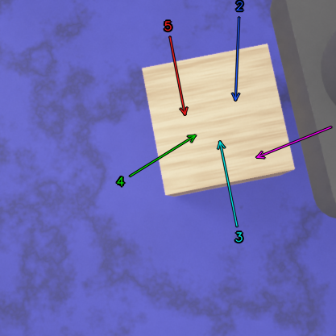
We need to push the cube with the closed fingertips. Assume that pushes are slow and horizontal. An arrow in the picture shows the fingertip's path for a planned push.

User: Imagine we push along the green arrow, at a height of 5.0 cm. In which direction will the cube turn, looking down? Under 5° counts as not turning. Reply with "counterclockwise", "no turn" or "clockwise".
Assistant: no turn
